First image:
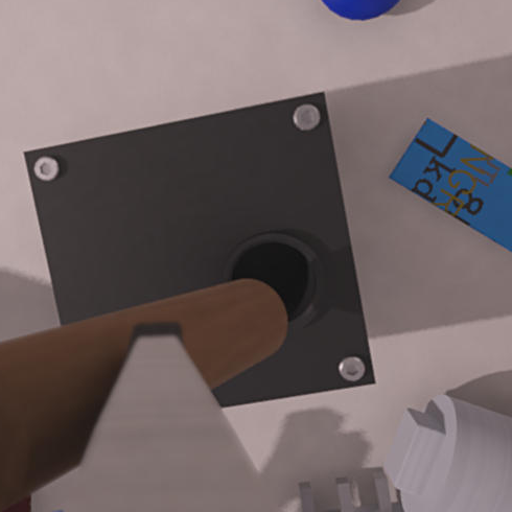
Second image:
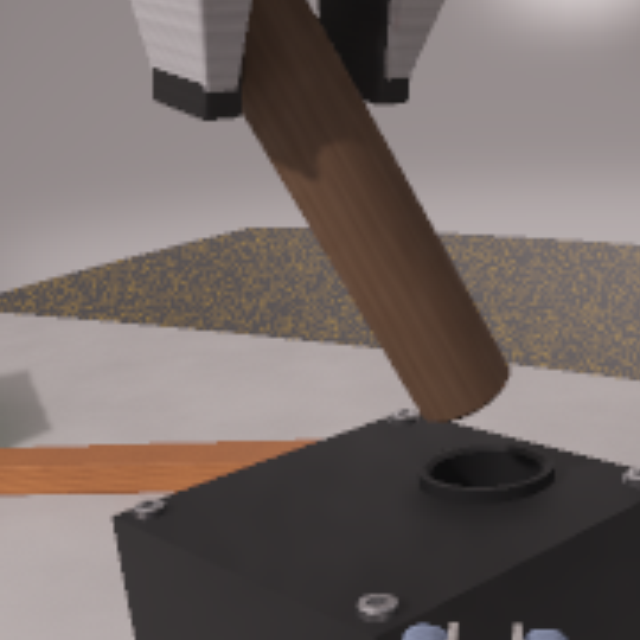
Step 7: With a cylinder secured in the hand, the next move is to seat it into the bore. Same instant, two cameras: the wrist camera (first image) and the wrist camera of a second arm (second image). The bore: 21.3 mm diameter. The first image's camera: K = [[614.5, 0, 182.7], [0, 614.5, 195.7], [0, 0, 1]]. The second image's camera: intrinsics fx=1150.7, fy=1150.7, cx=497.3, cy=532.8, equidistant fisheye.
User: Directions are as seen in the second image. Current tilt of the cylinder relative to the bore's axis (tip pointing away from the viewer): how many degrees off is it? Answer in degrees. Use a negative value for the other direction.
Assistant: 11
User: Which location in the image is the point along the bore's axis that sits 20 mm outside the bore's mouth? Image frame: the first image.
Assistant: x=280, y=305
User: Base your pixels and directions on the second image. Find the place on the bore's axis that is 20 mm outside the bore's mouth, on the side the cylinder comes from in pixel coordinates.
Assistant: x=481, y=364
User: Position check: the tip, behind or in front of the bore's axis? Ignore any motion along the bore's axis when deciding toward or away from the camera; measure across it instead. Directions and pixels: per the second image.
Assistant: in front
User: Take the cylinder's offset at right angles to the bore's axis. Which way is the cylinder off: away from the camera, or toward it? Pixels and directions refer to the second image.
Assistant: toward
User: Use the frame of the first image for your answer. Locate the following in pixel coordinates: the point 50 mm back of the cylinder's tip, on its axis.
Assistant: x=123, y=370
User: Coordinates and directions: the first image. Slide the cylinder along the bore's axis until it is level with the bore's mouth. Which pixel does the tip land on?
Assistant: x=248, y=299
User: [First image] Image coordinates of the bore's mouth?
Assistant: x=273, y=284
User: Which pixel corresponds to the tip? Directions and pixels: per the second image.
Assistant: x=467, y=395
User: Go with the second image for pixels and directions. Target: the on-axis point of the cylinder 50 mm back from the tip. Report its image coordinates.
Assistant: x=332, y=157
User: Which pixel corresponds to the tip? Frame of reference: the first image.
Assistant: x=251, y=318
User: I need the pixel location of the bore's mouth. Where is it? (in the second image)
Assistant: x=485, y=465
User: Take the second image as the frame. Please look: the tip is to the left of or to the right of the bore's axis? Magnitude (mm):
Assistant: left, 2.8 mm
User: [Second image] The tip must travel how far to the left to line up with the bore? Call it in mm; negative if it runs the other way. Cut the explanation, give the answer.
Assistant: -2.8
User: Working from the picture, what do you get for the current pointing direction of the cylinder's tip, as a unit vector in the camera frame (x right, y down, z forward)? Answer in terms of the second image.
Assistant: [0.43, 0.73, 0.52]
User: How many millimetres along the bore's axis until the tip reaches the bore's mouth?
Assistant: 16.2 mm
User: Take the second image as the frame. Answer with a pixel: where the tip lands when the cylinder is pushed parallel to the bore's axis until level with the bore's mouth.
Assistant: x=471, y=478
